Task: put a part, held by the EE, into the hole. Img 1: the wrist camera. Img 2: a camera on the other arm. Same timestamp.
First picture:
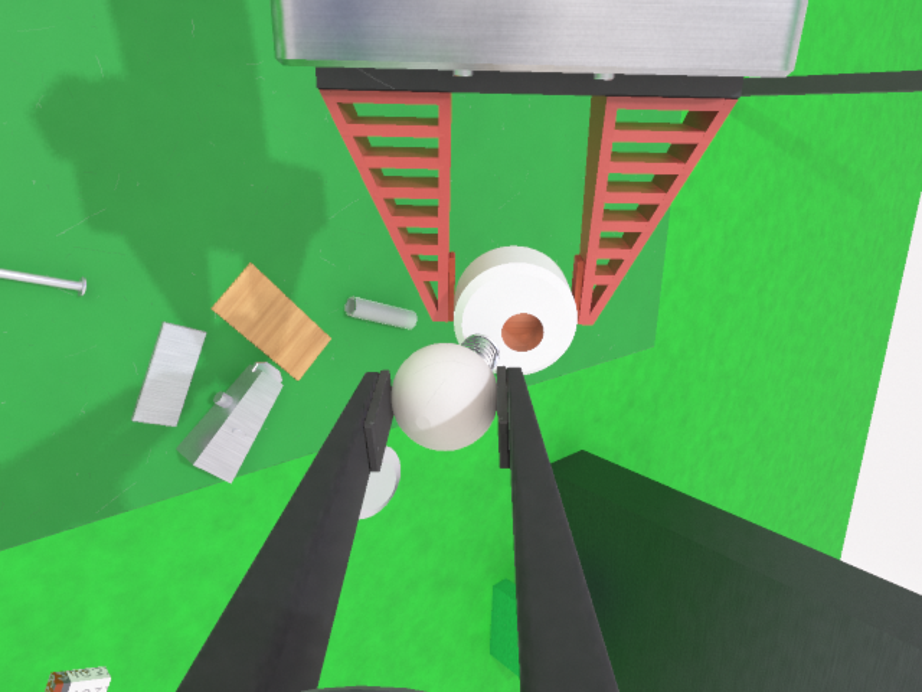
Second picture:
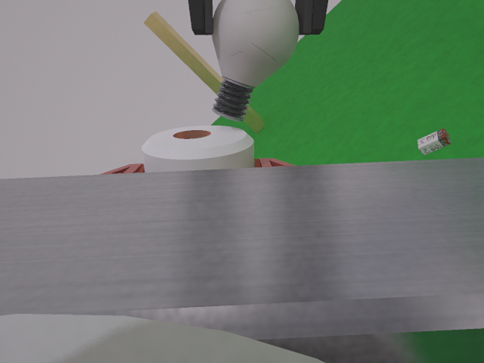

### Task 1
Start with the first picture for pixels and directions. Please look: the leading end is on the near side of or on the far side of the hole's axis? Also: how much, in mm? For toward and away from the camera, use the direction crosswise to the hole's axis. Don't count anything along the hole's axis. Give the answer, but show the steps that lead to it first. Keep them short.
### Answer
The first picture: leading end at (481, 351), hole at (522, 332)
The second picture: leading end at (227, 115), hole at (192, 134)
Let g be the gap along the axis, d the offset away from the first picture's camera, and s the offset to the right in the first picture
s ≈ -12.5 mm
In the first picture it looks 3.2 mm out along the axis: 0.42 g + 0.9 d + 0.07 s = 3.2
In the second picture it looks 5.4 mm out along the axis: 0.97 g + 0.23 d - 0.01 s = 5.4
Solving: g = 4.9 mm, d = 2.2 mm
Final answer: 2.2 mm to the far side
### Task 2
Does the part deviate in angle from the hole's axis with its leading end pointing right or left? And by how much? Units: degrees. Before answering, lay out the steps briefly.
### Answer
Leading end at (481, 351)
30 mm back along its center line: (441, 400)
If it were straight, that would be at (484, 405)
The difference has a component of 42.3 px left
At about 3.98 px/mm, that's 42.3 / 3.98 = 10.6 mm
Its tail end leans asin(10.6 / 30) = 21° that way, so its leading end points right
Final answer: 21° right
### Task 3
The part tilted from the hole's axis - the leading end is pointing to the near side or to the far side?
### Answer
Far side
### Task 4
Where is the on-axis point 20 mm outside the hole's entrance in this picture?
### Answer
(528, 364)
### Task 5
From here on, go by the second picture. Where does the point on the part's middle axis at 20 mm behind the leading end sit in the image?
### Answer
(247, 56)
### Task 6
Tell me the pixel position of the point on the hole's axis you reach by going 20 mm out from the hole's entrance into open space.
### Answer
(186, 71)
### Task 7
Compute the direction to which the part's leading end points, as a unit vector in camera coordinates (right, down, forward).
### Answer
[-0.32, 0.89, 0.32]
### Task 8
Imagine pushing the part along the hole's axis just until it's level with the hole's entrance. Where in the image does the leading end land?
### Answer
(228, 129)
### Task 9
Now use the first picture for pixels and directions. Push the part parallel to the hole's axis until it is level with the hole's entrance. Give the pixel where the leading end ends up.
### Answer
(481, 344)
